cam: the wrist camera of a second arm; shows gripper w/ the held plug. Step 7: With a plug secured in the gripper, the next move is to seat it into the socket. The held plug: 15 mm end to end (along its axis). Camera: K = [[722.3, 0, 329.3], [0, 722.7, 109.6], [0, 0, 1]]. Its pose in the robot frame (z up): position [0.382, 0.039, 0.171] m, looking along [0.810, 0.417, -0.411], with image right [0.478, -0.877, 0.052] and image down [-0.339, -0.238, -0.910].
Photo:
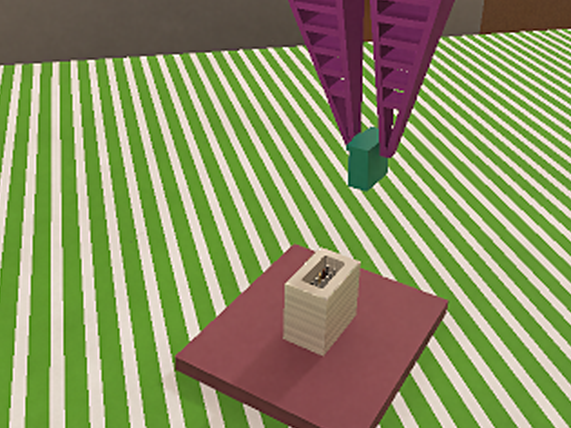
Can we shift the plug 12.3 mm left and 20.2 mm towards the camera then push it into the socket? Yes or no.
No. Tilt the plug's back end 2° right, pivoting on its bottom. Then make that move, and slide it straight in.

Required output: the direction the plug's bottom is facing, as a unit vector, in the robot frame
[0.00, -0.04, -1.00]

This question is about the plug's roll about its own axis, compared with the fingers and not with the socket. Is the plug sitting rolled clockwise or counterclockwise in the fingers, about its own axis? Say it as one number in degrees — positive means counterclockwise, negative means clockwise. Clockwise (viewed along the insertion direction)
0

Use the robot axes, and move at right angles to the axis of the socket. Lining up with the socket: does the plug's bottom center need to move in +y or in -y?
+y

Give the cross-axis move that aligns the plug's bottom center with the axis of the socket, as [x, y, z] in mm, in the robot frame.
[-23.5, 2.5, 0.0]
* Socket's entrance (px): (323, 271)
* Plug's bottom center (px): (367, 179)
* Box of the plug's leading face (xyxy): [346, 167, 388, 192]
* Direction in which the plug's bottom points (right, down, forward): [-0.01, 0.92, 0.39]
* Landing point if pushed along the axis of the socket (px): (363, 238)
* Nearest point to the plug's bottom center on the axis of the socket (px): (327, 209)
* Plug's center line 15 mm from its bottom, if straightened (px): (371, 139)
